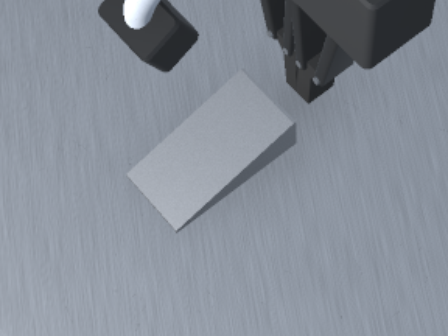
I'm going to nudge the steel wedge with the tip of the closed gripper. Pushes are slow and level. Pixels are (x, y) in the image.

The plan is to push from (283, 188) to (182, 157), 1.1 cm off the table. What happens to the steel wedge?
It slides, and turns clockwise by about 35° (seen from above).
